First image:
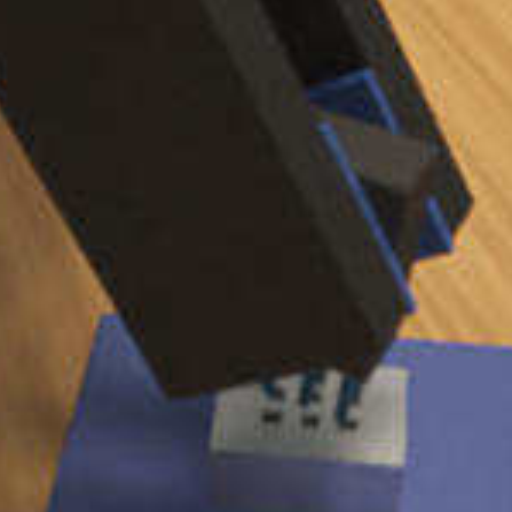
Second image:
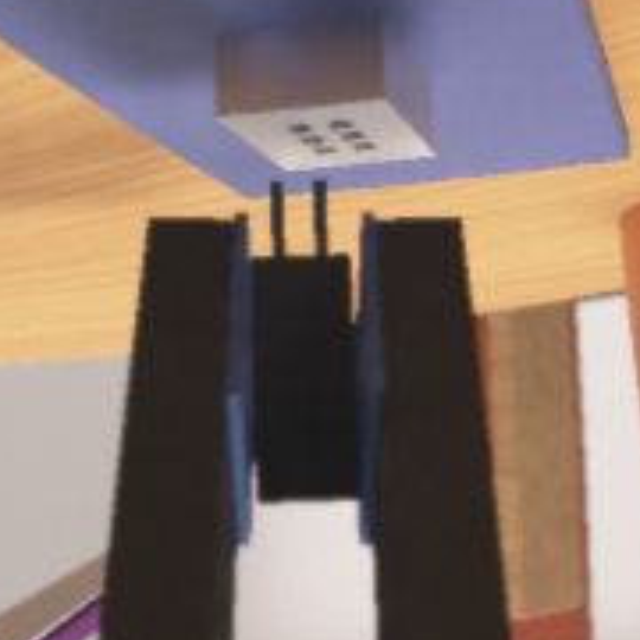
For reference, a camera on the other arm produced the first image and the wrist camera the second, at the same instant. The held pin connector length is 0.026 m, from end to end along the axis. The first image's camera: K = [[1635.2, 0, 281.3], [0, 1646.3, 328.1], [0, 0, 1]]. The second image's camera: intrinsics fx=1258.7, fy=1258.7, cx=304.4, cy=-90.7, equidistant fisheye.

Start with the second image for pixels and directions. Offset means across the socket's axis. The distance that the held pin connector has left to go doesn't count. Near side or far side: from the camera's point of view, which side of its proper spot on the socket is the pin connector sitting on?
Far side
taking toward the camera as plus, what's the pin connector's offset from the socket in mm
-0.9 mm
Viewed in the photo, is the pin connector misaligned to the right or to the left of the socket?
Left
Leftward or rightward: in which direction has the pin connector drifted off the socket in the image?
Leftward
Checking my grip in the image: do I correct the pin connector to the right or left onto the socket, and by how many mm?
Right, 2.8 mm
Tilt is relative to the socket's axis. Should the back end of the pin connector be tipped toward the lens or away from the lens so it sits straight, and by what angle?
Toward the lens, 5°
